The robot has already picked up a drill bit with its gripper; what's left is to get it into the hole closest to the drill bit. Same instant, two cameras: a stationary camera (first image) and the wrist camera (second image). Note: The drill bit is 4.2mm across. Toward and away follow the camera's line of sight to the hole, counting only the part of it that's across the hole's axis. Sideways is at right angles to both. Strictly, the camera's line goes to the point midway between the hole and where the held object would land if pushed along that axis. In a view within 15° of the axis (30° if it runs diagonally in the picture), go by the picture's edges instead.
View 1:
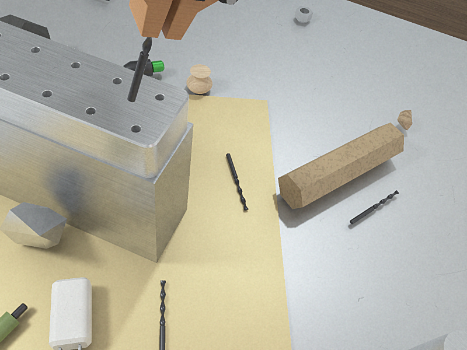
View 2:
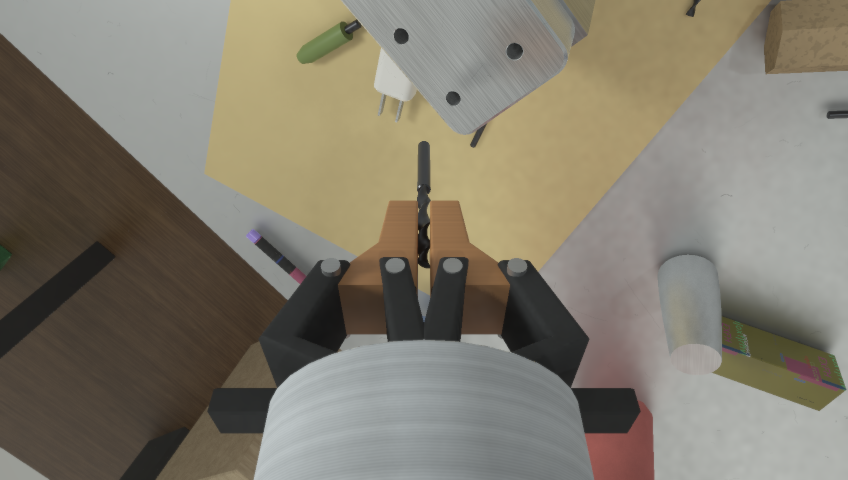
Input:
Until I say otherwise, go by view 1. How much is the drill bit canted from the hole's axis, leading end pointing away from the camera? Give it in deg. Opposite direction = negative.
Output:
-5.6
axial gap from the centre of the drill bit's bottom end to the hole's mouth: 28.2 mm
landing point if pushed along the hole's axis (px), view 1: (134, 136)
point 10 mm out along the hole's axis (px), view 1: (135, 116)
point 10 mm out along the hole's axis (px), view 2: (446, 110)
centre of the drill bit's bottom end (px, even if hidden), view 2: (423, 145)
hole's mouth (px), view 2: (452, 98)

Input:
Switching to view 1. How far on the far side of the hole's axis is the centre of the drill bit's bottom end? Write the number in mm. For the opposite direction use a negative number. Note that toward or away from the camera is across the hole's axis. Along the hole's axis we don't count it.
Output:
-6.0
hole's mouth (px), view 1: (135, 128)
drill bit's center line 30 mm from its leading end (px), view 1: (145, 50)
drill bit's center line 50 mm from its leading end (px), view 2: (423, 232)
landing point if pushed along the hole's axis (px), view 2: (445, 111)
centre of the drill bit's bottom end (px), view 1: (131, 100)

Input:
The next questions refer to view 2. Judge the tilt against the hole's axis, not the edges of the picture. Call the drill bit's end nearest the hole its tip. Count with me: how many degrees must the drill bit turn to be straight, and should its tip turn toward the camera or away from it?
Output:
9.3 degrees, toward the camera.

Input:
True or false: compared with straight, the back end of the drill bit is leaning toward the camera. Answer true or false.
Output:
true
